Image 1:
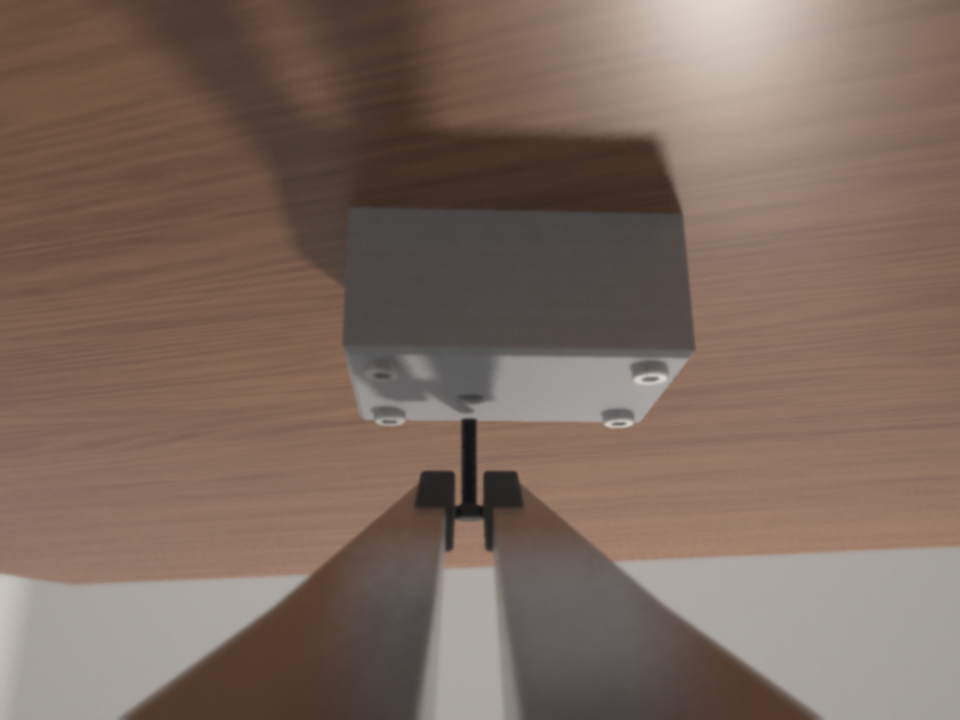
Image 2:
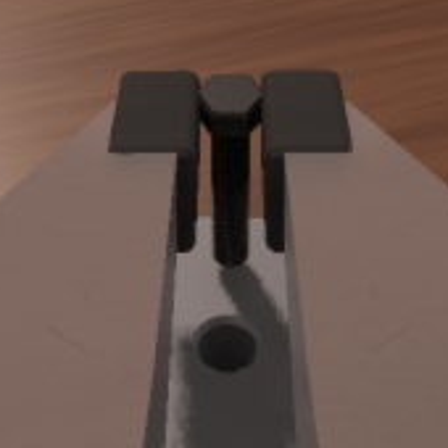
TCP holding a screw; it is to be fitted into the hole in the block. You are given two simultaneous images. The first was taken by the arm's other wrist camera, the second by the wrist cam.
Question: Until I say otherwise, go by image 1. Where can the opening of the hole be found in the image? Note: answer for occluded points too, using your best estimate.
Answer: (470, 399)

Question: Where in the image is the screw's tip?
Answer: (469, 419)

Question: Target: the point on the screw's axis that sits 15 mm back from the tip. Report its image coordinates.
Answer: (469, 507)

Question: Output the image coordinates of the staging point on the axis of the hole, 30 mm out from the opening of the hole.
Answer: (470, 587)

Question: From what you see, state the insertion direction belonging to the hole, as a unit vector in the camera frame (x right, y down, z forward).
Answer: [-0.01, -0.94, 0.34]

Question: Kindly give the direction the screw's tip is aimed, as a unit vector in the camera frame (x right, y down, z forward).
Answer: [0.00, -0.95, 0.31]

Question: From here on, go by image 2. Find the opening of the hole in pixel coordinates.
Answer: (227, 343)

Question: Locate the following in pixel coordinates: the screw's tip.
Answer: (230, 254)

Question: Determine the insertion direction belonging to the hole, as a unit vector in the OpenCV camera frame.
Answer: [-0.01, 0.80, 0.60]

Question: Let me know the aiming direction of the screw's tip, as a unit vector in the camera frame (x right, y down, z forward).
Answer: [-0.01, 0.82, 0.57]

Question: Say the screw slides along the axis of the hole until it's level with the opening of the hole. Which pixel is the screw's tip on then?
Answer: (230, 264)

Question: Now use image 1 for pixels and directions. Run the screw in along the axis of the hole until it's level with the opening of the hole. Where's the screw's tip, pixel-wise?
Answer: (469, 413)

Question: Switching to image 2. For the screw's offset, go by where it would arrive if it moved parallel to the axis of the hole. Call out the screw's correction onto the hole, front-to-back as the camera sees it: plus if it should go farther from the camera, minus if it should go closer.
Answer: -7.8 mm

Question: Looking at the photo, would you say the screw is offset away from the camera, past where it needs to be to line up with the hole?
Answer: Yes

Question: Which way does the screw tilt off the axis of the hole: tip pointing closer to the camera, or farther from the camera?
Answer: closer

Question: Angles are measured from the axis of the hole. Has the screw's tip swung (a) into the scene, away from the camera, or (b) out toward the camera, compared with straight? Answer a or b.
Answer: b

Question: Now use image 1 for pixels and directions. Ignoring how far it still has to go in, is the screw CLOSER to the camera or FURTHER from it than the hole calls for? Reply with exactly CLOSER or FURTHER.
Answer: FURTHER
